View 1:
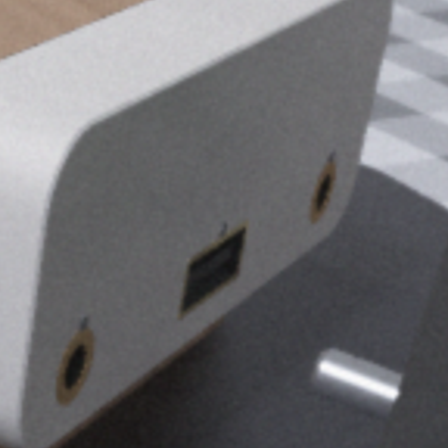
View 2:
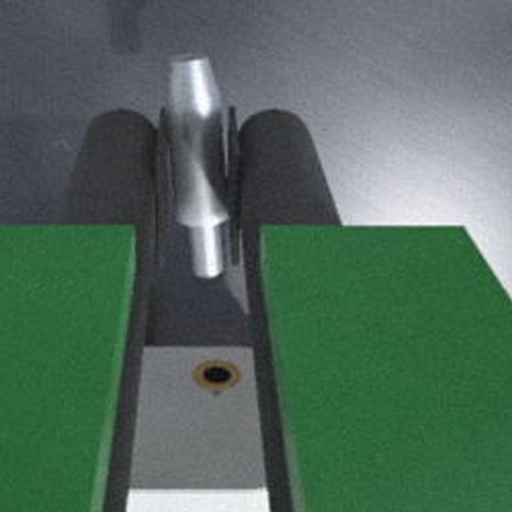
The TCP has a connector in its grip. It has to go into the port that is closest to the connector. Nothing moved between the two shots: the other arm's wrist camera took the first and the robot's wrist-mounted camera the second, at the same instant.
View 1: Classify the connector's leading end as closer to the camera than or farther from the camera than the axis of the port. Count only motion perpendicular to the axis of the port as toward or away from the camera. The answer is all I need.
closer
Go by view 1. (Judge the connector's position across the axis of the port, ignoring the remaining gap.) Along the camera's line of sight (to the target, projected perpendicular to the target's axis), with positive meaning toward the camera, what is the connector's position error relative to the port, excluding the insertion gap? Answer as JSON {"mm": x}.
{"mm": 2}
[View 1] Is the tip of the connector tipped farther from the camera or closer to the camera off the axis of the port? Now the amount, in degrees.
closer, 7°
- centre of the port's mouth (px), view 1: (75, 366)
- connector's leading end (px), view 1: (316, 368)
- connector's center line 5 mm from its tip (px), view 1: (357, 384)
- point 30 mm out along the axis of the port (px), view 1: (305, 446)
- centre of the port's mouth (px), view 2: (216, 375)
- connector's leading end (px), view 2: (208, 273)
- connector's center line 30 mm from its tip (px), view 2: (193, 109)
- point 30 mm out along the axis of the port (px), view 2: (218, 241)
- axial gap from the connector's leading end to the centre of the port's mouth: 29 mm
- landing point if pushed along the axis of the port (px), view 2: (207, 403)
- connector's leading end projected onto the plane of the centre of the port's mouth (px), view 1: (92, 294)
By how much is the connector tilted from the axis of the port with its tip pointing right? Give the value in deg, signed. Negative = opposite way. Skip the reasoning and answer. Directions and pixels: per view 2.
5
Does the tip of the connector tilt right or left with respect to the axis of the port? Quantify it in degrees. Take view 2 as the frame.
right, 5°
